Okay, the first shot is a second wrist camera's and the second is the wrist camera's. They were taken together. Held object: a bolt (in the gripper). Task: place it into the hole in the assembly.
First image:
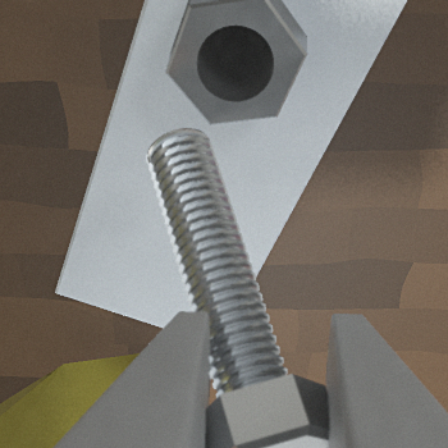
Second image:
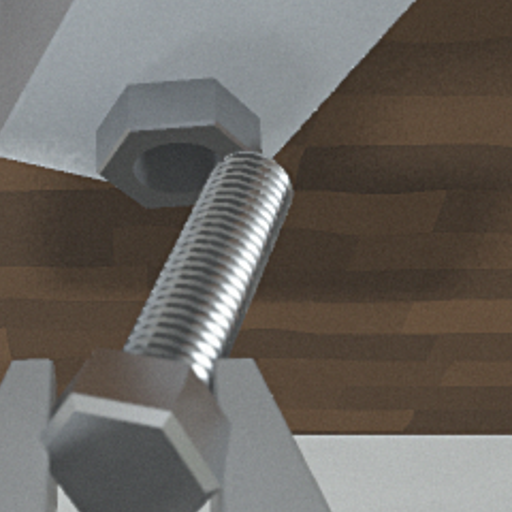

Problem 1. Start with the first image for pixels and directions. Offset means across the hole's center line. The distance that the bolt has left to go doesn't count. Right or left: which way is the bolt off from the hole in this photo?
It's off to the left.
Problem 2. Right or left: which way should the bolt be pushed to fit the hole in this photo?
It should be pushed to the right.
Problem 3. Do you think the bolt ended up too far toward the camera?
No
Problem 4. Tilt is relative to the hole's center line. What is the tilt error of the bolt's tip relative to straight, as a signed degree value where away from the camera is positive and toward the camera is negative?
-20°
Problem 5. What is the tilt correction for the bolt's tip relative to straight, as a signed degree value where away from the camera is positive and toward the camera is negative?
+20°
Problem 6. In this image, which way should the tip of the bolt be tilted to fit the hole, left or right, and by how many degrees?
Right, 22 degrees
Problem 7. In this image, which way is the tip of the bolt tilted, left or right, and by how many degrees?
Left, 22 degrees
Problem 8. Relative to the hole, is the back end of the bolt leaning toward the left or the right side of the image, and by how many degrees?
Toward the right side, 22 degrees
